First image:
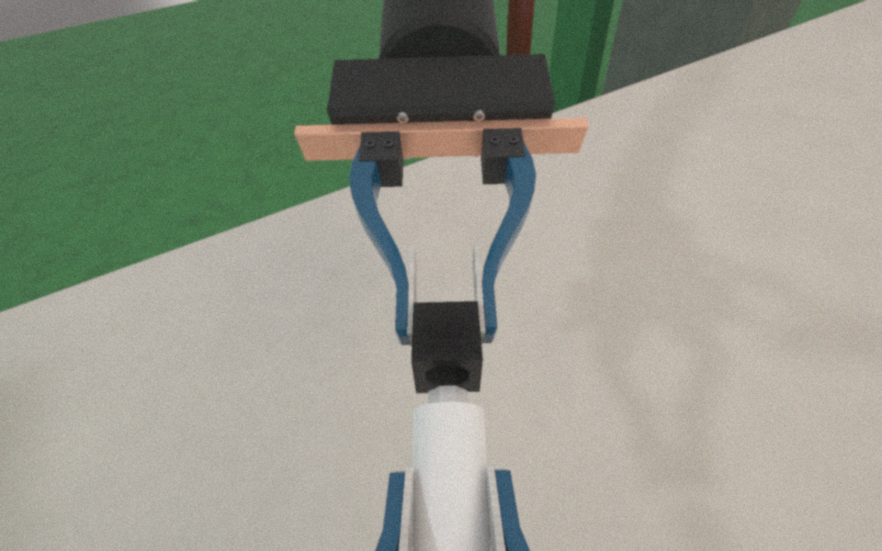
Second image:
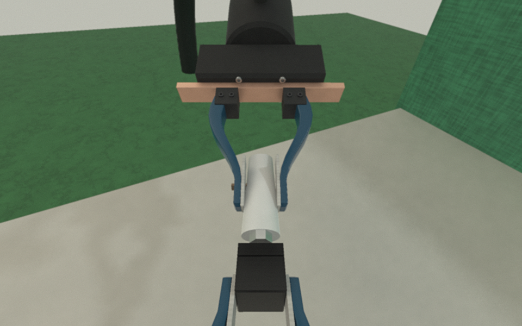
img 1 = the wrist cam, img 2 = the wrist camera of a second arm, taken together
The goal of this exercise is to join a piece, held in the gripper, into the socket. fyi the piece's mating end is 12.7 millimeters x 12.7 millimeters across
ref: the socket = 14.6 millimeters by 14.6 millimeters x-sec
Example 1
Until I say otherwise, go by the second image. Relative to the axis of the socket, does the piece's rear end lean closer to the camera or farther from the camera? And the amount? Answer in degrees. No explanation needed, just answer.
0°
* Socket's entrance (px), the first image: [447, 377]
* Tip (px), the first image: [447, 394]
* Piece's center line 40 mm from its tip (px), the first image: [451, 535]
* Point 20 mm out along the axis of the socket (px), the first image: [448, 437]
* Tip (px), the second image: [260, 245]
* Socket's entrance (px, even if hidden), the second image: [260, 255]
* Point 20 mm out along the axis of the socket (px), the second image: [260, 224]
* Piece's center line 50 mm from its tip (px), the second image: [260, 182]
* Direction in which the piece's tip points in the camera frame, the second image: [0.00, 0.64, -0.77]
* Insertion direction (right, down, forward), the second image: [0.00, 0.64, -0.77]
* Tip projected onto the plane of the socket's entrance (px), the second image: [260, 255]
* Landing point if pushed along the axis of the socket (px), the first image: [447, 377]
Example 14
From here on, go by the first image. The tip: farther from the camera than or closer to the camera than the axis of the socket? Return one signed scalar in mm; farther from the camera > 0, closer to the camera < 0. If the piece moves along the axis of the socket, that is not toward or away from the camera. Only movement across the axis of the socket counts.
0.0
